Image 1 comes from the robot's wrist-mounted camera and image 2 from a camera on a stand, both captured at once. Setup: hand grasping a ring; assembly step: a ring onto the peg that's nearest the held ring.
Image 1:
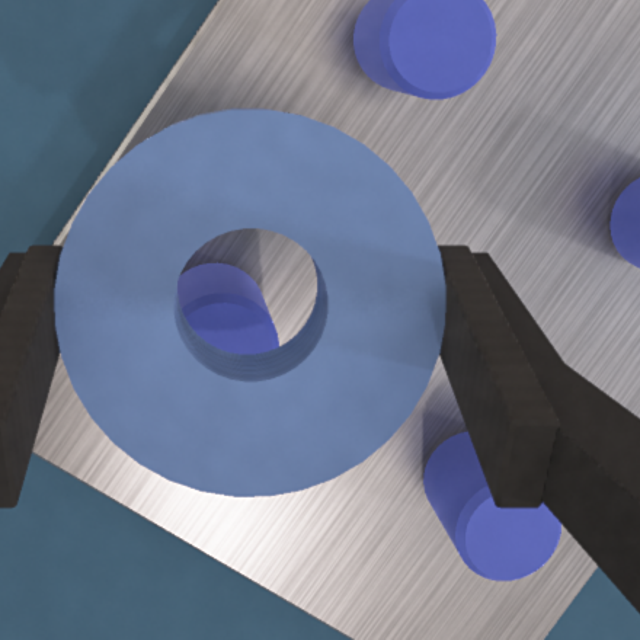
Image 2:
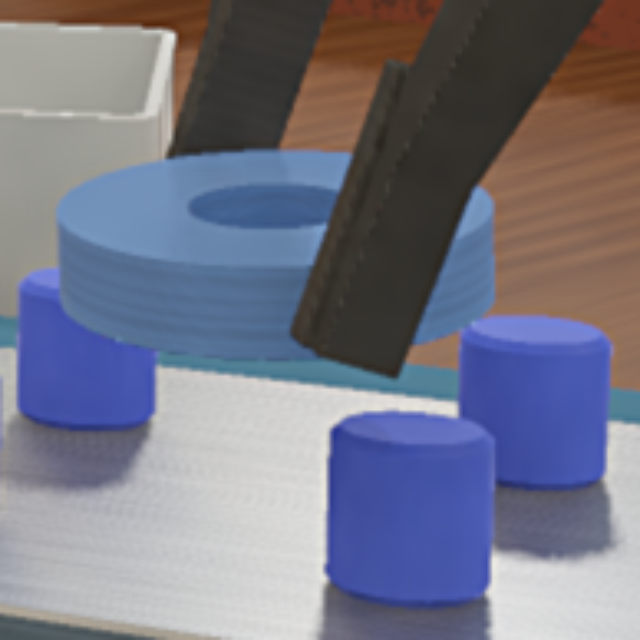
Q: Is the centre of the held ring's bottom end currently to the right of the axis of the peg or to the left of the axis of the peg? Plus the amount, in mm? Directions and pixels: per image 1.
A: Right, 6.9 mm
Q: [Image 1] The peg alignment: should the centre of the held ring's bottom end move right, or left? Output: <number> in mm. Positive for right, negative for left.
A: -6.9
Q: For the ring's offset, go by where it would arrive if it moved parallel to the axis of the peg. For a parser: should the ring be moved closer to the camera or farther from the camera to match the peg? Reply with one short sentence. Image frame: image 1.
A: It should be moved farther from the camera.
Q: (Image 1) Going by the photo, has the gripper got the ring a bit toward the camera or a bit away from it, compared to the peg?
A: A bit toward the camera, 16.6 mm.
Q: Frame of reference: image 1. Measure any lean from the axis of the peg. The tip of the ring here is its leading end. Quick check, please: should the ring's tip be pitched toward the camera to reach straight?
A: Yes
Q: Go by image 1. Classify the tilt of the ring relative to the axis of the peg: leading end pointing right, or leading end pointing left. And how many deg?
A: Right, 3°
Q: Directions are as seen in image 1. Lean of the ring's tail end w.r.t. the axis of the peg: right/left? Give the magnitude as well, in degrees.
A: Left, 3°
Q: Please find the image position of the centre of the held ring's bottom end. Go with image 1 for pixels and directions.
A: (247, 285)
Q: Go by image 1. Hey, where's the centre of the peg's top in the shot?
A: (221, 352)
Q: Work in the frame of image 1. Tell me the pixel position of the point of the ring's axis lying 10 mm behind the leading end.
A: (250, 301)
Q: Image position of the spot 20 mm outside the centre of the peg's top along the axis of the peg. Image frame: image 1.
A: (232, 404)
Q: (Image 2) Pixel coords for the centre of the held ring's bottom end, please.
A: (275, 295)
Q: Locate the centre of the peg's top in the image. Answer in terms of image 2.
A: (411, 427)
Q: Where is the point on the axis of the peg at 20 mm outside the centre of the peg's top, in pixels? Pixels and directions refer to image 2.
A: (416, 274)
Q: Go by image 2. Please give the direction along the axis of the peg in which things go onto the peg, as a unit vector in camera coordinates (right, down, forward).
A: [-0.01, 1.00, 0.09]
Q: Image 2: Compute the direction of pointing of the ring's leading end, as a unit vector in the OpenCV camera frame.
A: [0.07, 0.98, 0.17]
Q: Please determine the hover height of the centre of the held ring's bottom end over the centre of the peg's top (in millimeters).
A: 16.9 mm
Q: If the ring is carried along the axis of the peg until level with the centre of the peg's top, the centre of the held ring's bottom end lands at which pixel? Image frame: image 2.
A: (271, 424)
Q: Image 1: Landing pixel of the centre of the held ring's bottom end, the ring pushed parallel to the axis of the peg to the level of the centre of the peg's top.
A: (236, 254)
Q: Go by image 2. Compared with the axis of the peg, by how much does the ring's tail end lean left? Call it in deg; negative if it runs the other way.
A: 3
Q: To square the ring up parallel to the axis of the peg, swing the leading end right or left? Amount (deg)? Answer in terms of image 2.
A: Left, 3°
